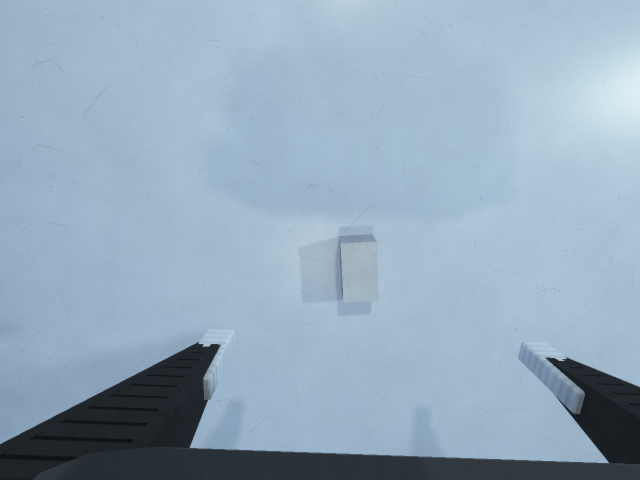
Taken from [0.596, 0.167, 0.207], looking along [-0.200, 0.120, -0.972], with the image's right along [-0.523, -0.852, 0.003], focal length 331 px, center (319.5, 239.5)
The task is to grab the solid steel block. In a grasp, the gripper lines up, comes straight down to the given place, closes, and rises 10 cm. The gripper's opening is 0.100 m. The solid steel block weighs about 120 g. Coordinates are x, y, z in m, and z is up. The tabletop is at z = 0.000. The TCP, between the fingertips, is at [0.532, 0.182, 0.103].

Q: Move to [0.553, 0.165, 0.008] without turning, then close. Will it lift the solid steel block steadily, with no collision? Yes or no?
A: No

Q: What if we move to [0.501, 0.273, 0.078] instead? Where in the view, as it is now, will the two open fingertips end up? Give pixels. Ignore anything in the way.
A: [128, 450] and [338, 457]

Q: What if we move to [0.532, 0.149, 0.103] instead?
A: [316, 291] and [609, 304]

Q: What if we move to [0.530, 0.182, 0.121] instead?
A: [223, 376] and [557, 389]

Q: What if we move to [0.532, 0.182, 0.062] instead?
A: [256, 293] and [468, 302]
